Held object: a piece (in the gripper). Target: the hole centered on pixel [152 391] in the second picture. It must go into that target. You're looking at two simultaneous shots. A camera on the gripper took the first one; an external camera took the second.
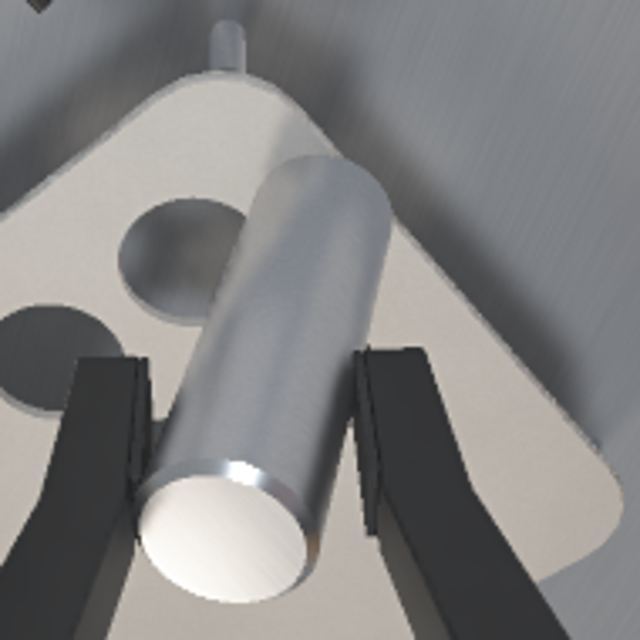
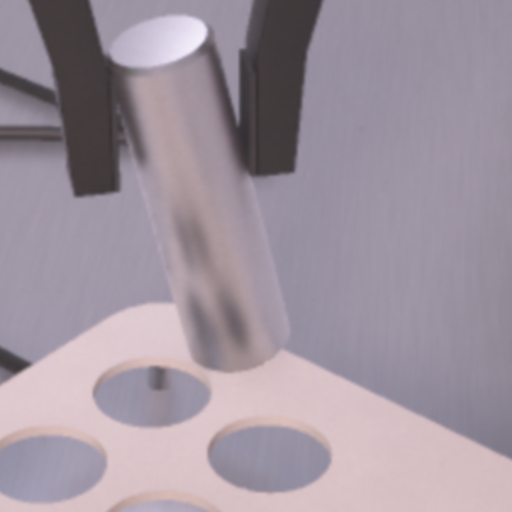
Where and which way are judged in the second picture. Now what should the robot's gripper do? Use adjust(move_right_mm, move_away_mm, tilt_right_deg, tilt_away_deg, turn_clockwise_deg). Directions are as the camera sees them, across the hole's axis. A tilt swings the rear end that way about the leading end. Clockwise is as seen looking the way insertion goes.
adjust(-17.0, -12.4, 12, 2, 0)
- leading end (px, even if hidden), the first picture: (323, 213)
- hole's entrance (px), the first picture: (193, 264)
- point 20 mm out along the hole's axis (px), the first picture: (191, 343)
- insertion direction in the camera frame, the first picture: [0.01, -0.60, 0.80]
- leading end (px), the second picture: (240, 343)
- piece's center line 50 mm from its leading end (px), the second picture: (181, 128)
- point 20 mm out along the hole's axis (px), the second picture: (149, 303)
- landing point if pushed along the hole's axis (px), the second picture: (240, 352)
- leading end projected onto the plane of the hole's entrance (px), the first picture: (322, 206)
